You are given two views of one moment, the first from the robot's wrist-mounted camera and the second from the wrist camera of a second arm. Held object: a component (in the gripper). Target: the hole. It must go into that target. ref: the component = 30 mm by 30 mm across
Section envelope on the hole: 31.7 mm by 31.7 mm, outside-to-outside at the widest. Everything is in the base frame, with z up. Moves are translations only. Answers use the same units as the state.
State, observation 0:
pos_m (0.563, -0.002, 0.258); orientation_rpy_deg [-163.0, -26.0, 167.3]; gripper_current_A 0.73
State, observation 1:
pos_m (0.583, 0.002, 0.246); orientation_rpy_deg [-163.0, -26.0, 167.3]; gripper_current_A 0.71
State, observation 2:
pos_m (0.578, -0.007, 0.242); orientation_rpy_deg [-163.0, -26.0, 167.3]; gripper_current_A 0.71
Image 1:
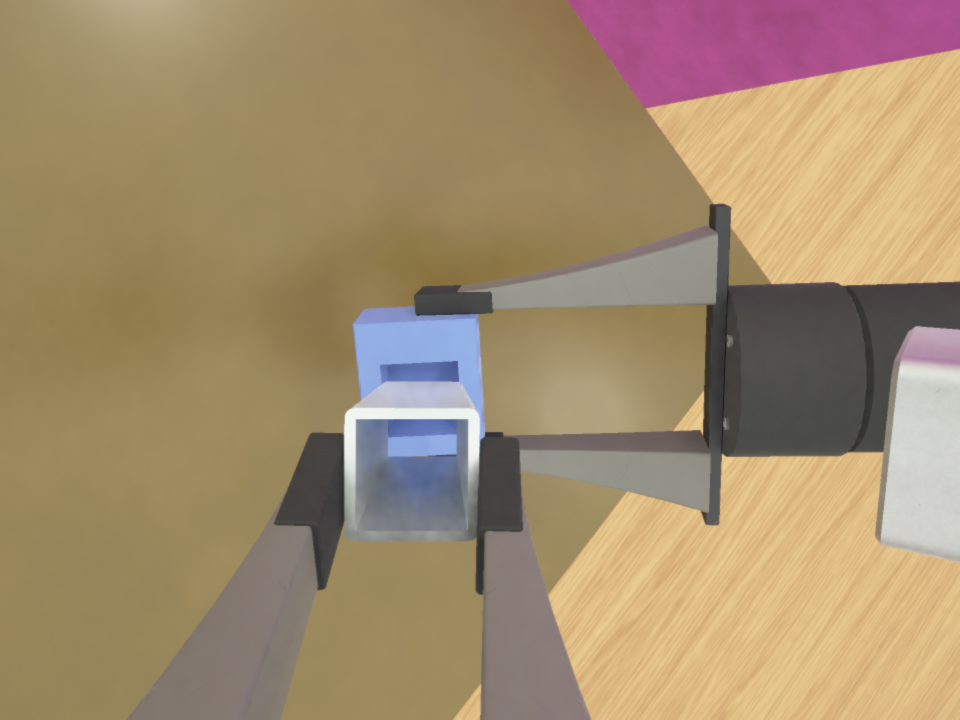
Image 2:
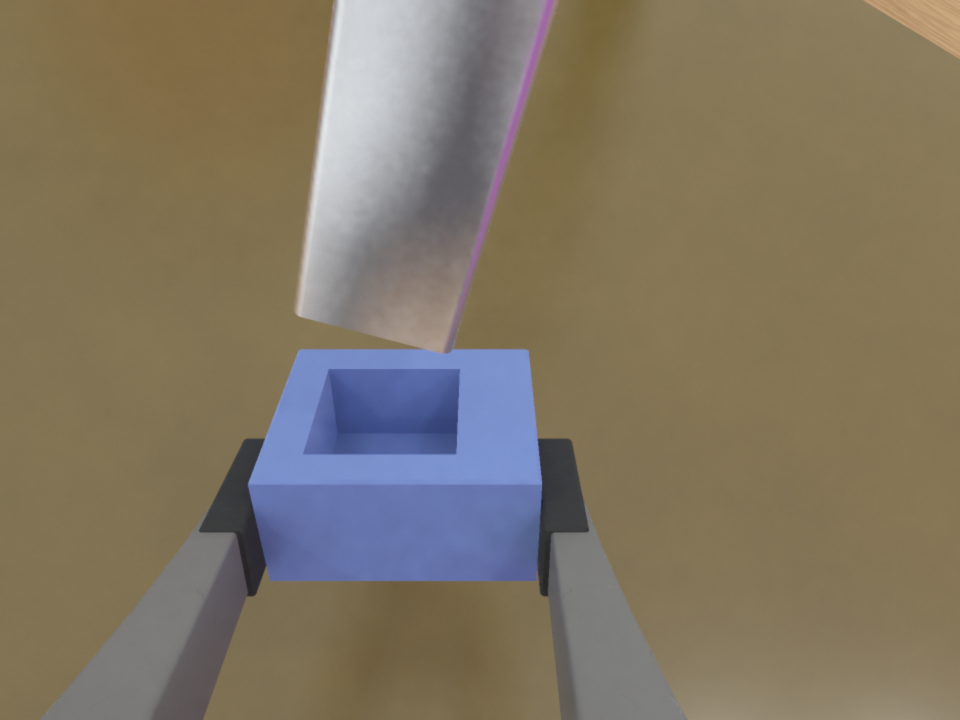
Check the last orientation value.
[-163.0, -26.0, 167.3]

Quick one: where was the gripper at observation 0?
(0.563, -0.002, 0.258)

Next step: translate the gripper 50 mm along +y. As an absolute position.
(0.578, 0.043, 0.242)
